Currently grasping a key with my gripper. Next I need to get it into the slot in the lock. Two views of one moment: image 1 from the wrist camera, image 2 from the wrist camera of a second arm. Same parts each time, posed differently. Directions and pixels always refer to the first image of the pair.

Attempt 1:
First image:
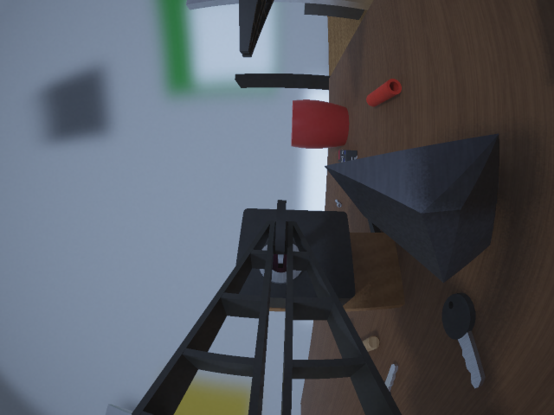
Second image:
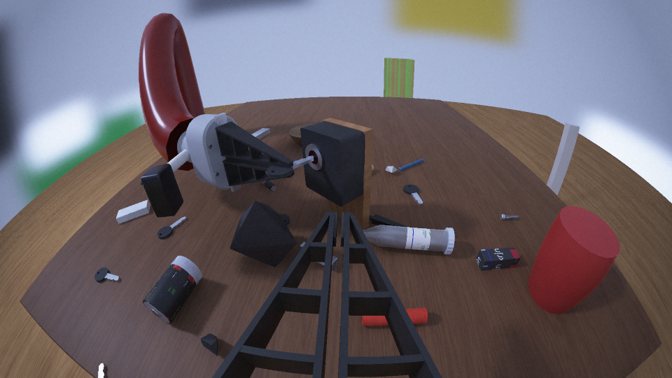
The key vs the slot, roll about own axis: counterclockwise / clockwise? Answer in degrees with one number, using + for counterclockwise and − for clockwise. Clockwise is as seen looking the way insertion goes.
0

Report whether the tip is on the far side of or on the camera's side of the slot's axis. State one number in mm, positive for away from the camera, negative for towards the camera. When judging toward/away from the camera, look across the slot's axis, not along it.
-0.1

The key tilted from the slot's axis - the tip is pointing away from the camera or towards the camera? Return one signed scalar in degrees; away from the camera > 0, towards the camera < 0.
0
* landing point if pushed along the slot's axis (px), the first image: (280, 260)

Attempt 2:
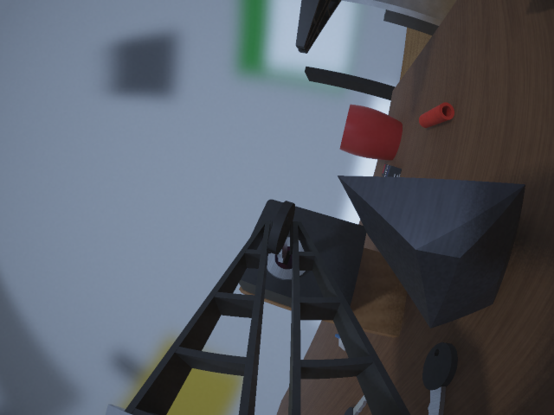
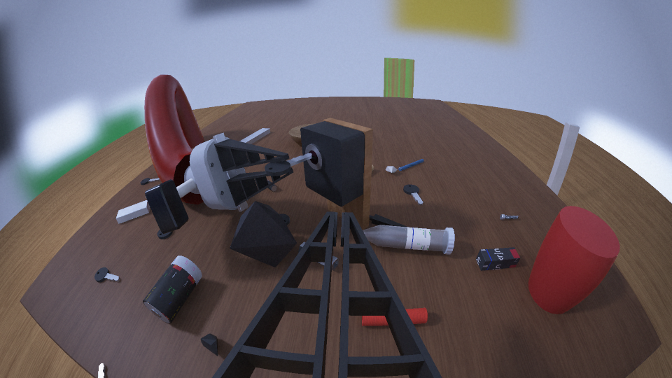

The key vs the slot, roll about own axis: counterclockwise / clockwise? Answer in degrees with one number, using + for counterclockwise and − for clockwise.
-2

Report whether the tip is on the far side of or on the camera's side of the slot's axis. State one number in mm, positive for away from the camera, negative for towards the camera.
-1.7

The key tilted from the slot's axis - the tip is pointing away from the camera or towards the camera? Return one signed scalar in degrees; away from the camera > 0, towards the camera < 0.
0
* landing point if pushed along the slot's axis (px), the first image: (282, 260)
